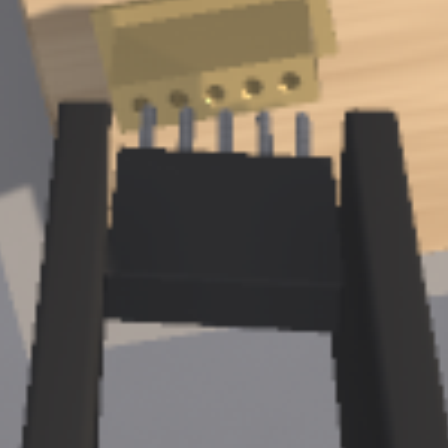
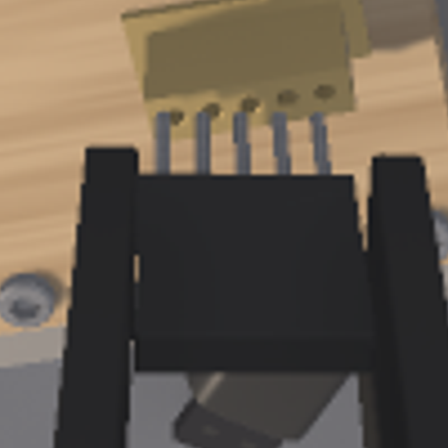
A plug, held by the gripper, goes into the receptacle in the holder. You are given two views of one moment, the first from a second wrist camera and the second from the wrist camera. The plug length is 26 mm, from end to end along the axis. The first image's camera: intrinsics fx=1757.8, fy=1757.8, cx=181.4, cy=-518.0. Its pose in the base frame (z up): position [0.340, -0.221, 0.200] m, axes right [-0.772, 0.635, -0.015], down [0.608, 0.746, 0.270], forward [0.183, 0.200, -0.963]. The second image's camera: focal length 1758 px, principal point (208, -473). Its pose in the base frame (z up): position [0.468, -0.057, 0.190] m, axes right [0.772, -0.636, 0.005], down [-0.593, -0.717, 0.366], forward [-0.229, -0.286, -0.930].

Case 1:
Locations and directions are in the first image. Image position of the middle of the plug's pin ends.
(225, 115)
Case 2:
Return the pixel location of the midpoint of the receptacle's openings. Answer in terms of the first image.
(215, 94)
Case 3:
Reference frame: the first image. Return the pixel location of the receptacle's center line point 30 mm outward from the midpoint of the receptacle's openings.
(216, 333)
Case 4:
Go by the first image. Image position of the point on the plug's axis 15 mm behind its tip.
(223, 218)
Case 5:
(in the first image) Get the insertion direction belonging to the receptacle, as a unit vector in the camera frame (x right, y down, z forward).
[0.02, -0.27, 0.96]
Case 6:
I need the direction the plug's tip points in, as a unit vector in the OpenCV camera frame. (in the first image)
[0.04, -0.22, 0.97]
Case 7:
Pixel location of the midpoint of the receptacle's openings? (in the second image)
(250, 106)
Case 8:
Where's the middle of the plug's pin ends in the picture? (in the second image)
(240, 117)
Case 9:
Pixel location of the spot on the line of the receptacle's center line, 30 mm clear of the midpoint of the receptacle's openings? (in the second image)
(260, 372)
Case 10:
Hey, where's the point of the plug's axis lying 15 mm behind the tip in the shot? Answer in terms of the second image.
(248, 247)
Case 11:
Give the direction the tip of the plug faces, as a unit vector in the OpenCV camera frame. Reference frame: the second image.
[-0.03, -0.41, 0.91]
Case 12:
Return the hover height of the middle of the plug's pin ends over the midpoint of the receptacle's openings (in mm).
2.2
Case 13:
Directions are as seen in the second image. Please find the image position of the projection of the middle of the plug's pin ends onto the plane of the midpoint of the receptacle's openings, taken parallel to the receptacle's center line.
(239, 100)
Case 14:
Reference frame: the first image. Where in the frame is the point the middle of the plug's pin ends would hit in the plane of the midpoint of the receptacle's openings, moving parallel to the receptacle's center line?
(225, 100)
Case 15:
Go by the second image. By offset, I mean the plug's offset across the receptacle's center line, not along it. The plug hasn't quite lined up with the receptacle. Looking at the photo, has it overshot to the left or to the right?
It has overshot to the left.
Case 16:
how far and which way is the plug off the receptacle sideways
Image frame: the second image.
0.9 mm left
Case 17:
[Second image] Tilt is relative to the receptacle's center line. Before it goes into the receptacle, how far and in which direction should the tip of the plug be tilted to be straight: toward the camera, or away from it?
3.0° away from the camera
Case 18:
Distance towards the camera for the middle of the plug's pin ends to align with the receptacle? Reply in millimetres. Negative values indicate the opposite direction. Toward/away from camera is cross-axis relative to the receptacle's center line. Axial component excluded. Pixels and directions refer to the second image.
-0.6
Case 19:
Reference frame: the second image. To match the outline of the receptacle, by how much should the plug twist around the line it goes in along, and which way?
Anticlockwise, 13.3°.
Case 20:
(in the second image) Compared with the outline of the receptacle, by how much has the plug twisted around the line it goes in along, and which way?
Clockwise, 13.3°.
